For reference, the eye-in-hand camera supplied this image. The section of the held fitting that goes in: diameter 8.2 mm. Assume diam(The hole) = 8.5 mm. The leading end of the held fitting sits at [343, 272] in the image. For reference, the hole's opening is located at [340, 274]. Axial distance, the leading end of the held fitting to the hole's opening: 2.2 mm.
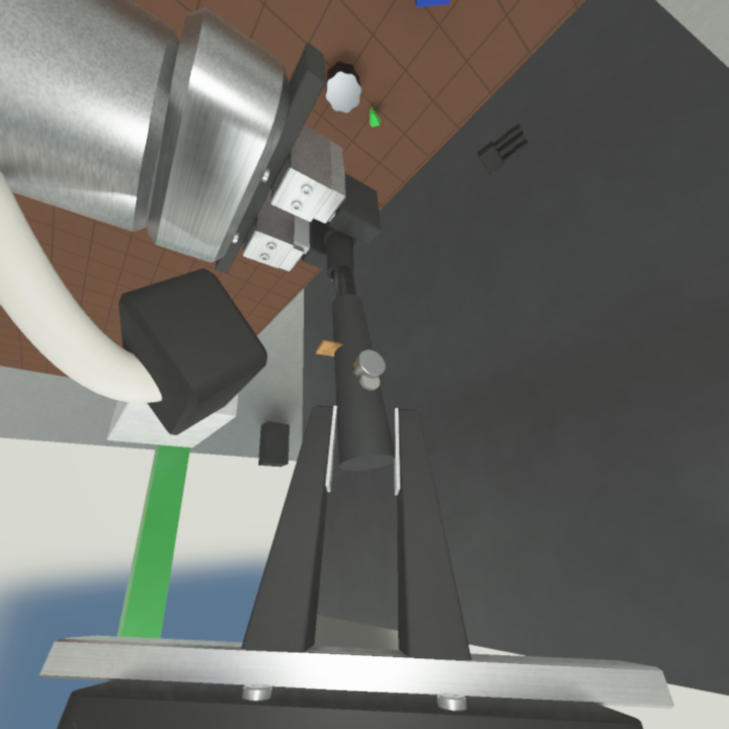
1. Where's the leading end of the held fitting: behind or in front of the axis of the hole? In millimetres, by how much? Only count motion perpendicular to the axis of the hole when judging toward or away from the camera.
in front, 4.2 mm

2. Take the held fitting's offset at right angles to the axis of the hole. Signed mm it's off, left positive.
-1.2 mm

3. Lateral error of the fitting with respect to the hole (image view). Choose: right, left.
Right

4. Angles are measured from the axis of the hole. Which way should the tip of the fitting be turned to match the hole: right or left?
Right

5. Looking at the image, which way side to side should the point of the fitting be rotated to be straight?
Right

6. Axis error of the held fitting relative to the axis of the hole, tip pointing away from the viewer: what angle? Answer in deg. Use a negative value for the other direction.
5.9

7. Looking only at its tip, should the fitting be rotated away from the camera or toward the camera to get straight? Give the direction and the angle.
Toward the camera, 5.9°
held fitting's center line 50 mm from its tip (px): [357, 379]
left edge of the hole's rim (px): [330, 274]
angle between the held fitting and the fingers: 11.6°
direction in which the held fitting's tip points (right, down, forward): [-0.12, -0.86, 0.49]
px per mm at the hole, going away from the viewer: 1.5
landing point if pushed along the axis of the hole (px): [343, 268]
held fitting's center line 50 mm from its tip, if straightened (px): [345, 386]
